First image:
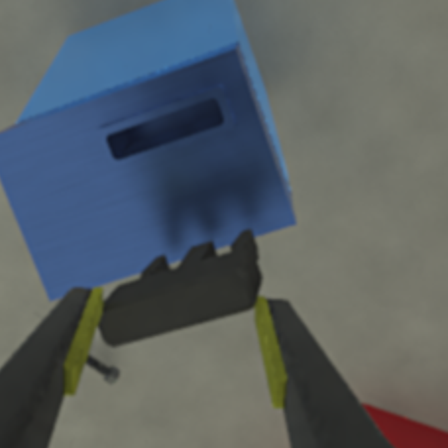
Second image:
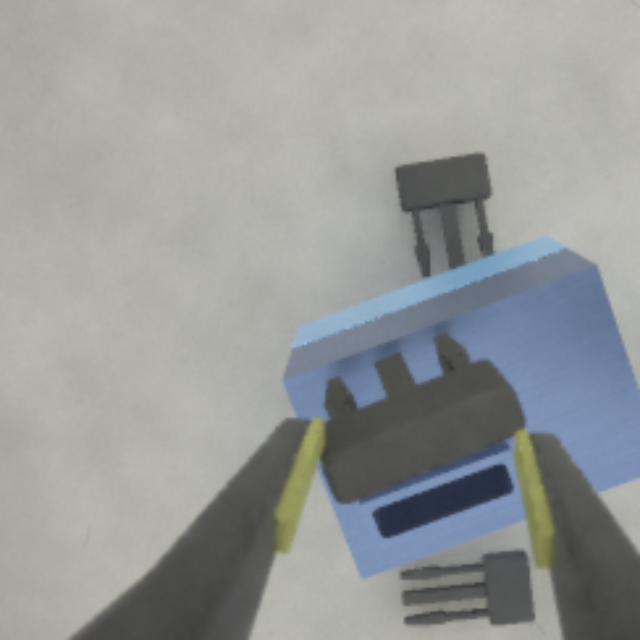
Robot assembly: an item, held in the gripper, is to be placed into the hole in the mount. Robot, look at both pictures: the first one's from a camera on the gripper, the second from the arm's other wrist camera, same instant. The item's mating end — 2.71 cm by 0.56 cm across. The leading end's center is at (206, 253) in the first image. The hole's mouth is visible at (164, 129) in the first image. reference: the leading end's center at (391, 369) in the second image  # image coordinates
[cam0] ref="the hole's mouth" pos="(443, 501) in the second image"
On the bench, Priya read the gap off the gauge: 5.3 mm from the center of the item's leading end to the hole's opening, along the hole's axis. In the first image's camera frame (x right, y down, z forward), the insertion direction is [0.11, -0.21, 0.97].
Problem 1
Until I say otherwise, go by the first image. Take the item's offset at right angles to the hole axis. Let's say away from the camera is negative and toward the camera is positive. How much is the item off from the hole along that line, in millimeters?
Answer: -23.4 mm
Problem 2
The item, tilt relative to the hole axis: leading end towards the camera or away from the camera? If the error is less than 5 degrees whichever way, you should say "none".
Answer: none
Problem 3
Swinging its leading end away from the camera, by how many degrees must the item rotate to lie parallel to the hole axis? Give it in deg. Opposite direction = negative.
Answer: -0.9
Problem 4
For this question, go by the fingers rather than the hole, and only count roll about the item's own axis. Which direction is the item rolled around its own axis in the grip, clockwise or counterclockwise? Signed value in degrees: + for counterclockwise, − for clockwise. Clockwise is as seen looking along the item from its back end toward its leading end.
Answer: +23.1
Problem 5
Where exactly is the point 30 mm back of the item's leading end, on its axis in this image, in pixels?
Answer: (180, 295)
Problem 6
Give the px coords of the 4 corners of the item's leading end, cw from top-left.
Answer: (154, 257), (251, 227), (259, 250), (162, 278)
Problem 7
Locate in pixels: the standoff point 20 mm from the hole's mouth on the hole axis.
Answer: (153, 145)
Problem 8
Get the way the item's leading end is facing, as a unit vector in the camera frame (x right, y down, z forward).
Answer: [0.21, -0.15, 0.96]
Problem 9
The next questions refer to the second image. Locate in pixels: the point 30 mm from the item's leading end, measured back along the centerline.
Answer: (417, 426)
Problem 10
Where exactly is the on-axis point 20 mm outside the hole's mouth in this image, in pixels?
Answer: (453, 545)
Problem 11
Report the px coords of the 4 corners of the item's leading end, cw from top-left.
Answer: (325, 380), (446, 332), (456, 358), (336, 406)
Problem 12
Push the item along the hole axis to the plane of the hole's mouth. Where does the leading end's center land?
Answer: (390, 362)
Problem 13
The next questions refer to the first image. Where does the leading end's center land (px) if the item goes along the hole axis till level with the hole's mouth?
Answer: (207, 246)
